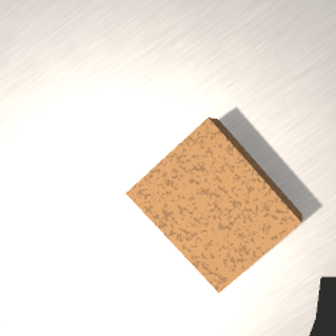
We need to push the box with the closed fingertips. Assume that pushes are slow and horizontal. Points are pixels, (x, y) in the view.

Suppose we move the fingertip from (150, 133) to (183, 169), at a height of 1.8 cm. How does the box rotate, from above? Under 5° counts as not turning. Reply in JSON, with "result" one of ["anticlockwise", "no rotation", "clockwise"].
{"result": "no rotation"}
